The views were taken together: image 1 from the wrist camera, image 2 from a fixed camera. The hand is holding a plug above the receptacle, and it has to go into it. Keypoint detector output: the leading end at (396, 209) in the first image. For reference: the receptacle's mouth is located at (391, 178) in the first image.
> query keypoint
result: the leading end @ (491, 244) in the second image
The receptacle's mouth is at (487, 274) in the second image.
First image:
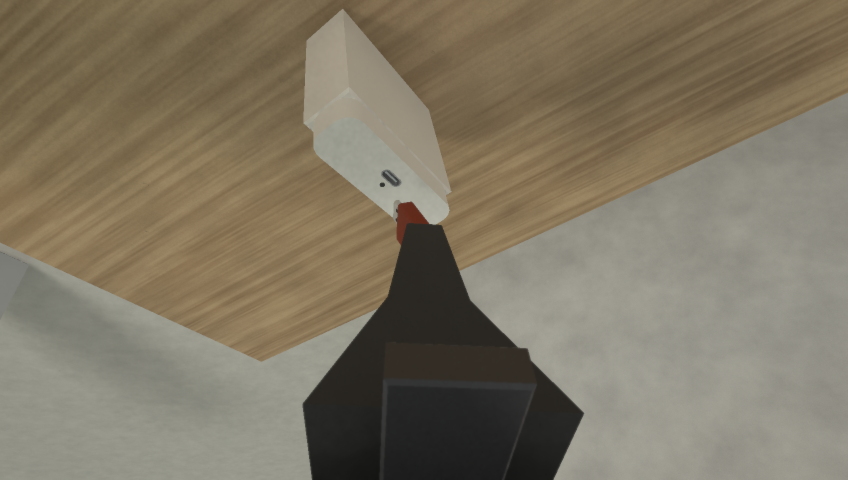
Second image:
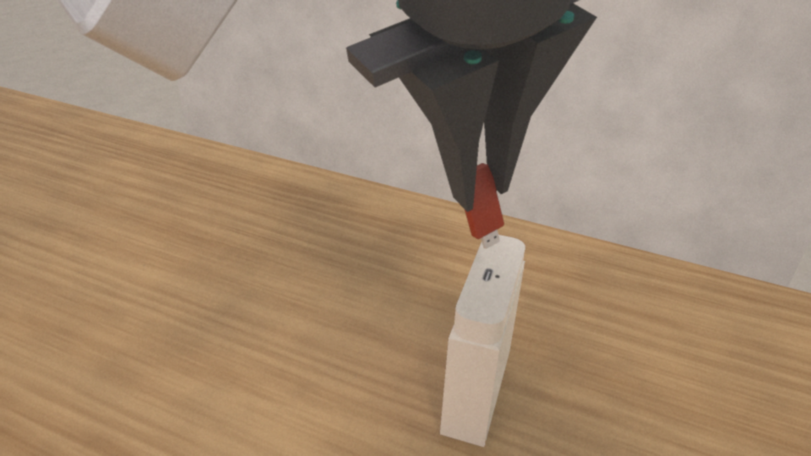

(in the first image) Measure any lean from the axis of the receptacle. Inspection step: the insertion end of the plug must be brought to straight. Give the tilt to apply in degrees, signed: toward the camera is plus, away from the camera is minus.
9.8°
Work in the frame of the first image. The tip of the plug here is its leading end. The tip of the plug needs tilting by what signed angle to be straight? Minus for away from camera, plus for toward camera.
+9.8°
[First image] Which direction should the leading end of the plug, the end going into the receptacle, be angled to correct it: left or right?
right
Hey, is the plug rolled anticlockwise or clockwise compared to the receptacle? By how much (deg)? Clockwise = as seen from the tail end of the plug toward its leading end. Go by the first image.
clockwise, 43.4°
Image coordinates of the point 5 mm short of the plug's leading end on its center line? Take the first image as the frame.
(401, 217)
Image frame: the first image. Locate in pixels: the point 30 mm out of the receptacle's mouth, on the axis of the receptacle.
(400, 237)
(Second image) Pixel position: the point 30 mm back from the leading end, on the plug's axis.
(476, 183)
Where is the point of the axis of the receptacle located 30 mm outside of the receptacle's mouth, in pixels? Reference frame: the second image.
(495, 219)
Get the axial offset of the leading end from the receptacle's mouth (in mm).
16.7 mm
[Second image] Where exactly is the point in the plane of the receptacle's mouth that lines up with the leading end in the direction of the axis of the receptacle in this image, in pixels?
(487, 274)
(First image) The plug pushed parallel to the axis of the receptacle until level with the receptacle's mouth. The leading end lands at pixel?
(391, 178)
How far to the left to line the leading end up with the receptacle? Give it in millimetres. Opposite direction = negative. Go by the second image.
0.1
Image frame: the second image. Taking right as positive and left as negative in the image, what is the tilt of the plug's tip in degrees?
18.6°
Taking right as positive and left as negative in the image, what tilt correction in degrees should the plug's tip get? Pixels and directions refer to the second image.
-18.6°
